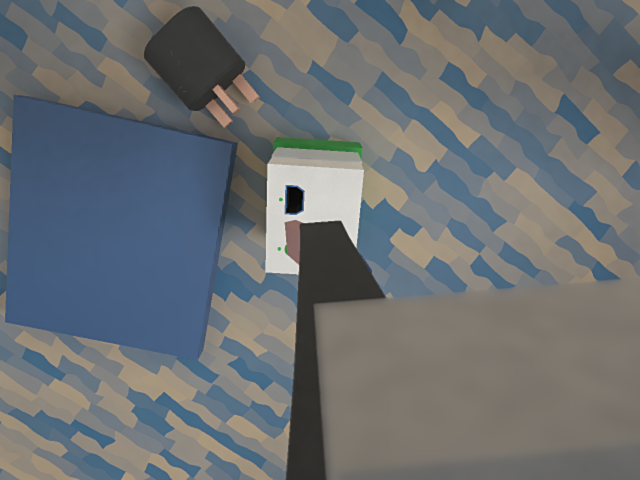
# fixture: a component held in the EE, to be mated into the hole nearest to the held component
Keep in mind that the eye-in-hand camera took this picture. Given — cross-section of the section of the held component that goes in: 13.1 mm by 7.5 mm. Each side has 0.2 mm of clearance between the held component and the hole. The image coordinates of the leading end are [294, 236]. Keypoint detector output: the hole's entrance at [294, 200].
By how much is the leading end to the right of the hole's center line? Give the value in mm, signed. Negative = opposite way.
3

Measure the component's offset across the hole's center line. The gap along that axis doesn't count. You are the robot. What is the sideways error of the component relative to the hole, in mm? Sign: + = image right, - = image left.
+3 mm

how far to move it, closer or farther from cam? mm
farther, 2 mm

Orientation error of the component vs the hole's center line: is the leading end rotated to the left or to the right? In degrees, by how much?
Can't tell exactly from this view: somewhere between 55 degrees left and 24 degrees left. A closer look or another angle would help.
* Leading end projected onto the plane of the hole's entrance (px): [302, 197]
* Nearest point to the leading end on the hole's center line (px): [284, 239]
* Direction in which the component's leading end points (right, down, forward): [-0.47, -0.34, 0.82]

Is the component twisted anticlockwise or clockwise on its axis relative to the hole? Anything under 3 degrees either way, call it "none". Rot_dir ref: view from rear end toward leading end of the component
Anticlockwise

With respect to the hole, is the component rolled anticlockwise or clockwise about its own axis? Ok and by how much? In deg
Anticlockwise, 7 degrees
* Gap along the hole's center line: 56 mm
